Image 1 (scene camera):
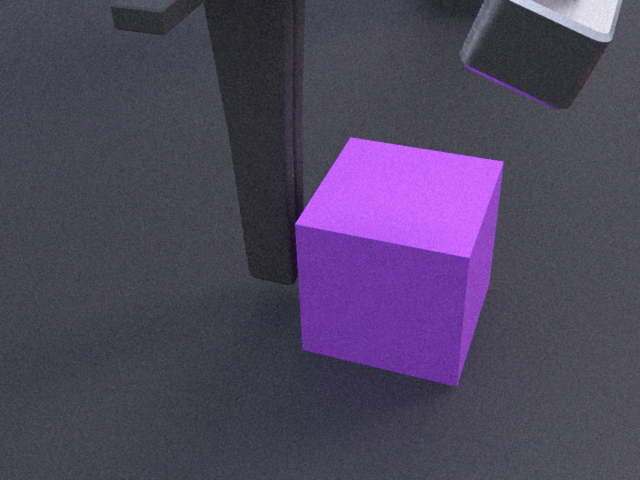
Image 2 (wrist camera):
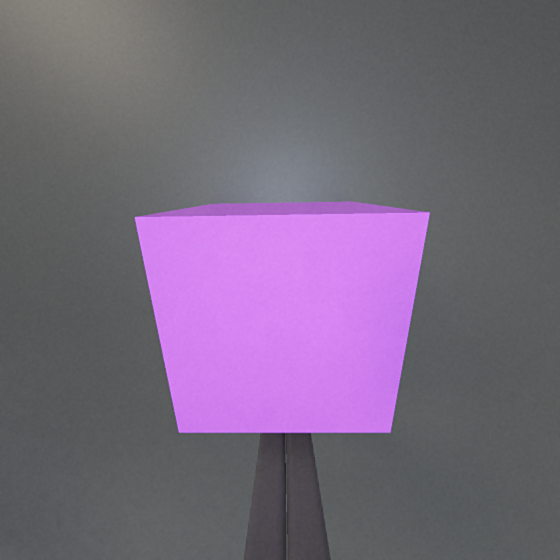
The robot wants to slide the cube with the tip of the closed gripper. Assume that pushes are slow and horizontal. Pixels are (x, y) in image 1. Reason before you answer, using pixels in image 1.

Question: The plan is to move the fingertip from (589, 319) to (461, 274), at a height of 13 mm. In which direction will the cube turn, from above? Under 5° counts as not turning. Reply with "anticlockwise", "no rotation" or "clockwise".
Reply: Center of mass: (401, 257)
Looking along the push, its line passes 17 mm right of the center of mass.
Pushing on the right turns it counterclockwise.
Answer: anticlockwise
